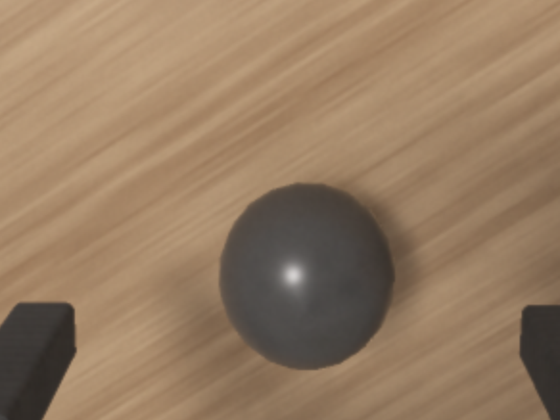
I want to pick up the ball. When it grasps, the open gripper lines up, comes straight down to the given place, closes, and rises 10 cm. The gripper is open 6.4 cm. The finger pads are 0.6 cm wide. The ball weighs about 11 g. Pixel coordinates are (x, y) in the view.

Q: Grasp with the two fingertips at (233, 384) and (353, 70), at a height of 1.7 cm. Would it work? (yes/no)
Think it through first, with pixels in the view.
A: Way in: clear.
The fingers overlap it by 1.5 cm from their tips.
Width at the pads: 3.1 cm
Once gripped, the pads press on it about 15° from head-on.
Weight: about 11 g
Center of mass: (307, 272), 0.5 cm horizontally from the middle of where it's gripped
The pads can hold that.
Answer: yes
